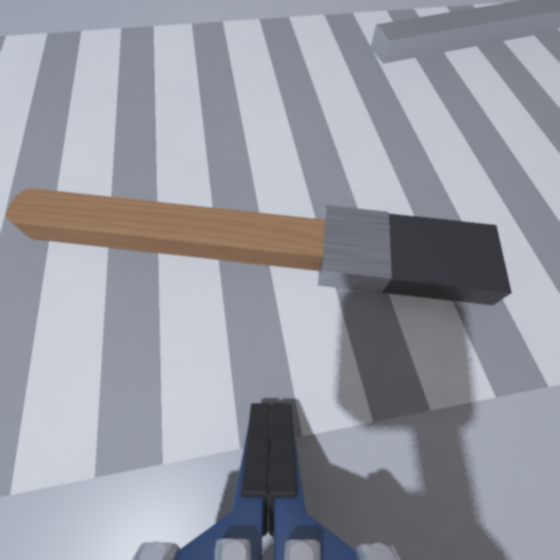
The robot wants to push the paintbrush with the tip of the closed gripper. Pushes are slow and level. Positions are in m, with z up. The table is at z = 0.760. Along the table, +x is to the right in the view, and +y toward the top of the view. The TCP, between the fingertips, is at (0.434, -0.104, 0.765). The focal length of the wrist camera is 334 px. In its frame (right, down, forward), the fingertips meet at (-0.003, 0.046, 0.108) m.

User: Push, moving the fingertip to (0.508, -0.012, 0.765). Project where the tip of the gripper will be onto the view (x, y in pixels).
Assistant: (435, 201)

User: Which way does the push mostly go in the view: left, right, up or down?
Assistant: up

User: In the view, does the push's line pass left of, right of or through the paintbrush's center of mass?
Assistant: Right of it

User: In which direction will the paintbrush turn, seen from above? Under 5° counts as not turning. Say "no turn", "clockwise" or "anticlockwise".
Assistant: anticlockwise
